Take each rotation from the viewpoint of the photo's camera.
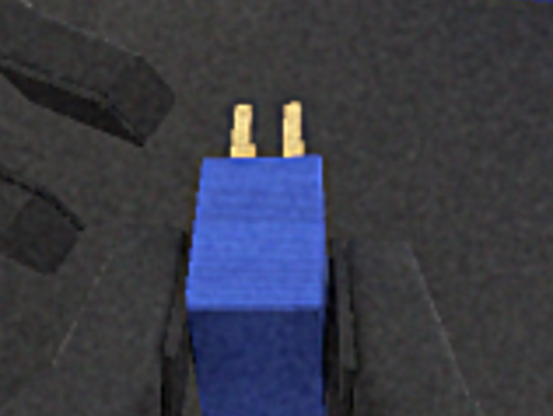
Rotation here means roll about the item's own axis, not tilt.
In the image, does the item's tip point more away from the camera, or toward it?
away
